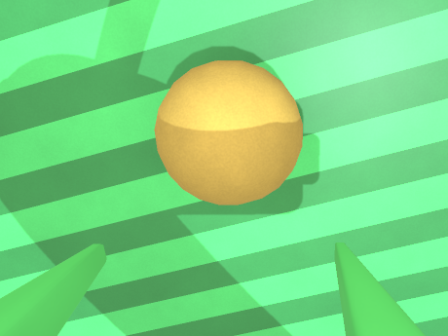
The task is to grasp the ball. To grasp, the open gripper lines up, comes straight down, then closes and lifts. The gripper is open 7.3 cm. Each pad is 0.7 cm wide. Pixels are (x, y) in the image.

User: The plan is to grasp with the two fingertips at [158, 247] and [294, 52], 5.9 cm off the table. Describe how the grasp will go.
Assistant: The fingers miss it, and close on air.
